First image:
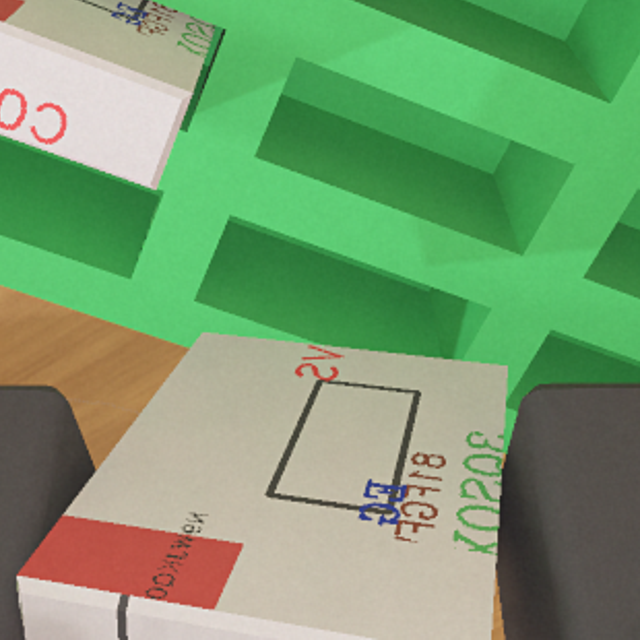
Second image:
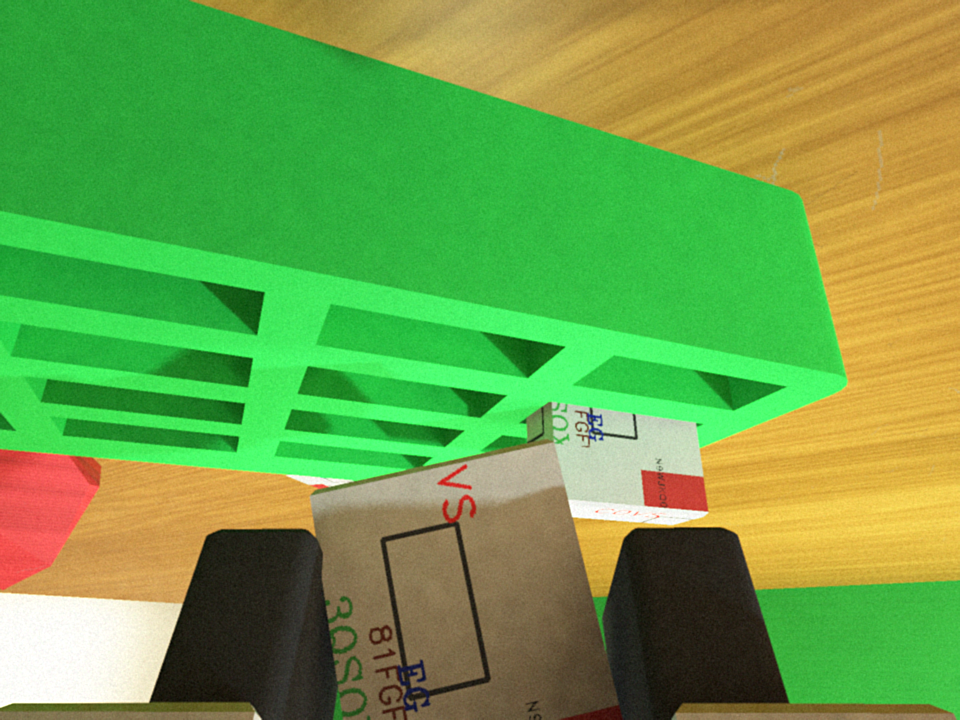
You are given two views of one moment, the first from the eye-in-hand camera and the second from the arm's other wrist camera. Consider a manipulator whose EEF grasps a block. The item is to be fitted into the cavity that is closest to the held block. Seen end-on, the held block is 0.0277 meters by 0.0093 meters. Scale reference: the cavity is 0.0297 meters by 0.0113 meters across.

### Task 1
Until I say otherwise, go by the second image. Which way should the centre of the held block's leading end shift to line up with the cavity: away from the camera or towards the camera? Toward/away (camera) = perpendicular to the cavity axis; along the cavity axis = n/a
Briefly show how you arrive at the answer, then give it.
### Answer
The second image: leading end at (435, 467), cavity at (441, 345)
The first image: leading end at (350, 392), cavity at (342, 304)
Let g be the gap along the axis, d the offset away from the second image's camera, and s the offset to the right in the second image
s ≈ -0.3 mm
In the second image it looks 14.4 mm out along the axis: 0.9 g + 0.43 d = 14.4
In the first image it looks 7.9 mm out along the axis: 0.56 g - 0.82 d - 0.1 s = 7.9
Solving: g = 15.5 mm, d = 1.0 mm
So: Towards
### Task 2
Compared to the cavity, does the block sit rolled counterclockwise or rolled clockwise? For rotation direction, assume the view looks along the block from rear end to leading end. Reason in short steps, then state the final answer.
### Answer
Across its leading end, its midline runs from (324, 491) to (543, 443)
Matched to the cavity, that would run from (322, 486) to (532, 450)
So it's rolled about 23° counterclockwise
So: Counterclockwise
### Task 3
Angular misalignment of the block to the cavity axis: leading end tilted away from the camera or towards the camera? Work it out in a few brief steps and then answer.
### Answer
If it were straight, the block would be seen about 75° from end-on
It's seen about 84° from end-on
Its rear end leans 84 - 75 = 9° away from the camera, so its leading end points towards the camera
So: Towards
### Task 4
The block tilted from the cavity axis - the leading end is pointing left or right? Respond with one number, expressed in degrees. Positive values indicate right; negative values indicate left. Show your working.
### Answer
Leading end at (435, 467)
20 mm back along its center line: (470, 645)
If it were straight, that would be at (429, 652)
The difference has a component of 41.5 px right
At about 9.25 px/mm, that's 41.5 / 9.25 = 4.5 mm
Its rear end leans asin(4.5 / 20) = 13° that way, so its leading end points left
So: -13
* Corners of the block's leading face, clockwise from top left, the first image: (211, 335), (500, 368), (495, 450), (213, 413)
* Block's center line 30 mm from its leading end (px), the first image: (259, 634)
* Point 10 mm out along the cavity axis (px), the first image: (344, 363)
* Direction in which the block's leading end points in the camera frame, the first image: [0.23, -0.25, 0.94]
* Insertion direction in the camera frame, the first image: [0.01, -0.41, 0.91]
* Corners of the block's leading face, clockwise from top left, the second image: (315, 489), (547, 438), (540, 447), (332, 493)
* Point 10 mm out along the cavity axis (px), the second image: (439, 420)
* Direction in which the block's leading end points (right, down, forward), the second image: [-0.21, -0.95, 0.24]
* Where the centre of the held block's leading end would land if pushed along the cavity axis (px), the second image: (438, 349)
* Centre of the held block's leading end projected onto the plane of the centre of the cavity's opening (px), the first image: (346, 296)
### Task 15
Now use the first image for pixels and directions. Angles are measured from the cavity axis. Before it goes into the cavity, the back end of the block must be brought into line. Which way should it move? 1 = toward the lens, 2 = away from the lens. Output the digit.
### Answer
2
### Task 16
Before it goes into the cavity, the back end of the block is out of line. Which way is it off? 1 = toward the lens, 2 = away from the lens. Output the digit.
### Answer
1
